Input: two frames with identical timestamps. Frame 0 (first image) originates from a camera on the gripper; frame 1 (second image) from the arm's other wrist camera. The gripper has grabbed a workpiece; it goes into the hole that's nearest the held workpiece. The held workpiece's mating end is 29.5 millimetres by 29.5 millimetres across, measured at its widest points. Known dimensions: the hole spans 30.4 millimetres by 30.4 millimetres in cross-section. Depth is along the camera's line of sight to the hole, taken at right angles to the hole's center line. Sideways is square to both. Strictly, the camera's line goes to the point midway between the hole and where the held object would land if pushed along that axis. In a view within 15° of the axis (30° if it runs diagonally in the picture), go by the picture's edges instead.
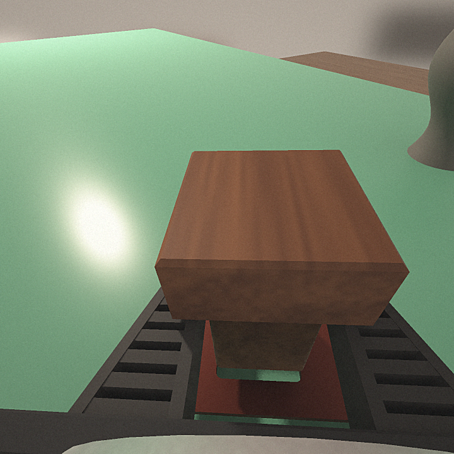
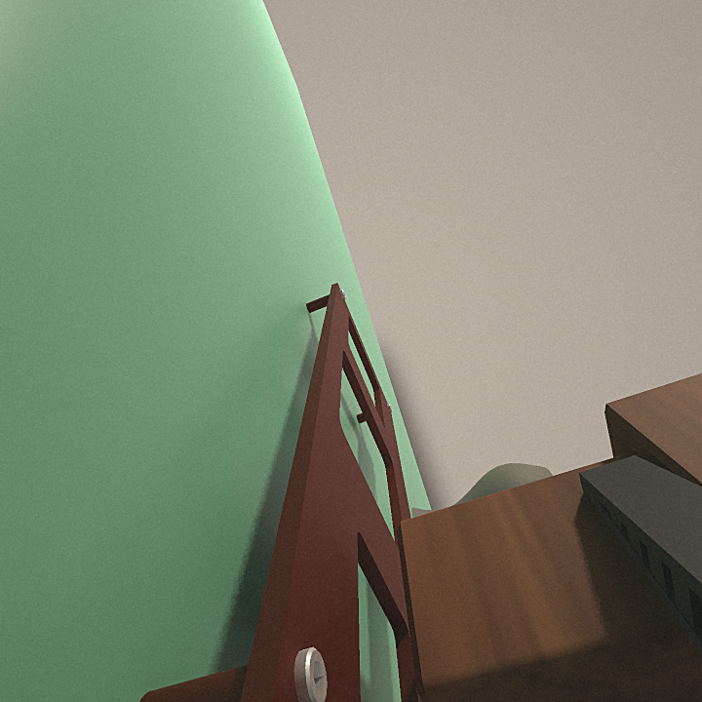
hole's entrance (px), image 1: (257,337)
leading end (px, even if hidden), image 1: (258,328)
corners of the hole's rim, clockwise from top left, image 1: (221,303), (291,304), (302,382), (215,378)
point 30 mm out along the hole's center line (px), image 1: (260,294)
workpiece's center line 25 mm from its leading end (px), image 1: (261,290)
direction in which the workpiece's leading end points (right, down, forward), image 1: [0.04, 0.74, 0.67]
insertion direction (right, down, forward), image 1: [0.04, 0.75, 0.67]
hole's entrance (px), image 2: (391,659)
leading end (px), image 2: (430,648)
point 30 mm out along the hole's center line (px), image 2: (567,612)
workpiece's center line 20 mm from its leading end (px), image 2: (549,618)
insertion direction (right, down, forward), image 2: [-0.93, 0.35, 0.13]
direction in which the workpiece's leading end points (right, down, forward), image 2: [-0.93, 0.34, 0.14]
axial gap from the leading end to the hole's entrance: 7.0 mm
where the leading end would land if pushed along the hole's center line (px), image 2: (391,658)
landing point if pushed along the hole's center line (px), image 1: (257,337)
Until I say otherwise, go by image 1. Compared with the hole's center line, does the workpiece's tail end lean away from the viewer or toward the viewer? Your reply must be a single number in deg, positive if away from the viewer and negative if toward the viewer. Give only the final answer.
0
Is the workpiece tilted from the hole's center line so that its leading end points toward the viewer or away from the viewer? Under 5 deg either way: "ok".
ok
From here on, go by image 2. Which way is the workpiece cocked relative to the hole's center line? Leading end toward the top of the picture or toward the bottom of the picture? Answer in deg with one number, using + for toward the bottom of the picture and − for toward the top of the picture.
-1
